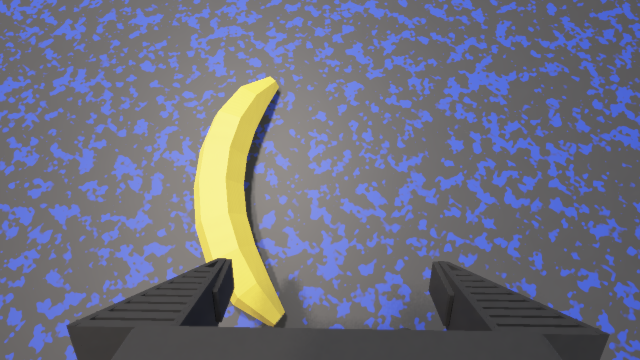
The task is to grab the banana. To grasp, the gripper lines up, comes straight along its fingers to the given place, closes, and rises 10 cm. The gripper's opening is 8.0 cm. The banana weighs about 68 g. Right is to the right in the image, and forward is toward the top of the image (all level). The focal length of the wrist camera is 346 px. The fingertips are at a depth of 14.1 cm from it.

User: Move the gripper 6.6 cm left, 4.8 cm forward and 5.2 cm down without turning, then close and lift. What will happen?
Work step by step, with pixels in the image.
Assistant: Open fingertips: (151, 196) and (285, 197)
Their height above the table: 1.2 cm
Way in: clear.
The fingers overlap it by 2.4 cm from their tips.
Width at the pads: 3.1 cm
Once gripped, the pads press on it about 10° from head-on.
Weight: about 68 g
Center of mass: (232, 186)
The pads can hold that.
Answer: It's held firmly, and lifts cleanly.

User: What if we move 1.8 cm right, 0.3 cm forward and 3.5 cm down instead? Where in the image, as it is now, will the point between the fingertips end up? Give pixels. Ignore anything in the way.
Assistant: (365, 272)

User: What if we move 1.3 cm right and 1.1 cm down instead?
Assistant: (361, 276)
